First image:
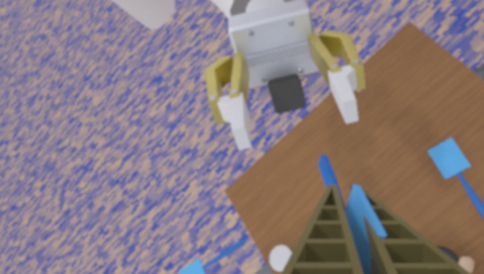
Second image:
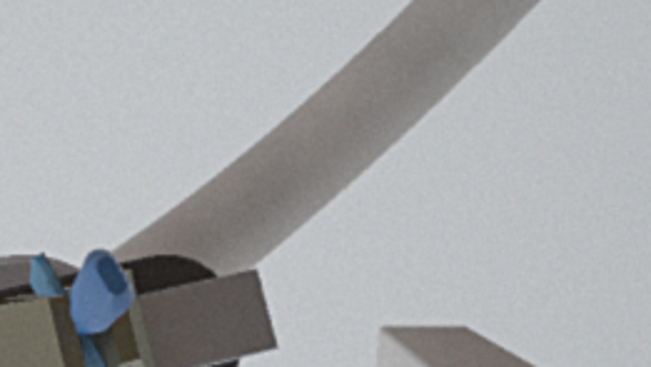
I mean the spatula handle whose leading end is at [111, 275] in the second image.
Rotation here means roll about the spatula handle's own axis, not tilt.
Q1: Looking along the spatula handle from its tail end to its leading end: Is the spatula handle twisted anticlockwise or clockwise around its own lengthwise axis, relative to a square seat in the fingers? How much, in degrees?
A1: clockwise, 16 degrees

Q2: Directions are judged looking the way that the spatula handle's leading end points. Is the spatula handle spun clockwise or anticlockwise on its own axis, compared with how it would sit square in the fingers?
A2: clockwise

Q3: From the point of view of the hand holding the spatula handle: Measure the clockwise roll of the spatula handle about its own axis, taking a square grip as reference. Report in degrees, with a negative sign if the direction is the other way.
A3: 16

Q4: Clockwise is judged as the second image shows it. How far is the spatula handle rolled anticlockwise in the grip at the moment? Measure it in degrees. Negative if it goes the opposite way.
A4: 16
